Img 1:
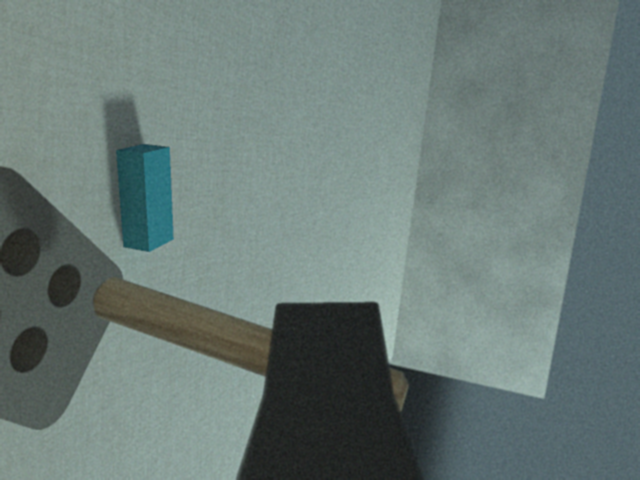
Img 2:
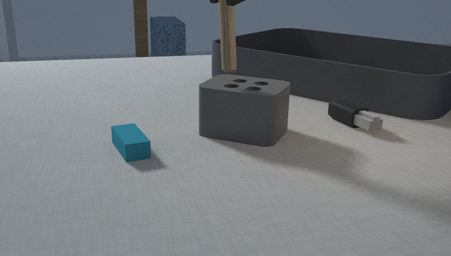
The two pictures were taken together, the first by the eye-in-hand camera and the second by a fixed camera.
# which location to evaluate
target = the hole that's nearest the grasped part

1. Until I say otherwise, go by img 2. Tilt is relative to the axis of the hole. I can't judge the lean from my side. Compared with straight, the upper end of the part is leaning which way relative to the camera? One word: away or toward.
away
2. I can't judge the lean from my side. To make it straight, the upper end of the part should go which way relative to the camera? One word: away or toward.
toward
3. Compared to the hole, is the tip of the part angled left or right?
Right.
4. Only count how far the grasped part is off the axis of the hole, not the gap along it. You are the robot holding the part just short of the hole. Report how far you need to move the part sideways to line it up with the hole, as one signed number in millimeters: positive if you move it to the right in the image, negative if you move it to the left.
+1.4 mm
